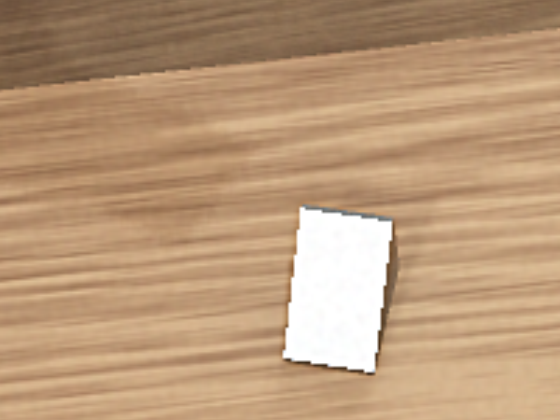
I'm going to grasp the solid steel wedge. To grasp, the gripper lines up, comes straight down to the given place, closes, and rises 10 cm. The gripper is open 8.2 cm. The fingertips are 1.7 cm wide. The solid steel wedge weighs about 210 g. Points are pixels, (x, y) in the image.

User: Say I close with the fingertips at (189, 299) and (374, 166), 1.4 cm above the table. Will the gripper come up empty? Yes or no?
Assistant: Yes
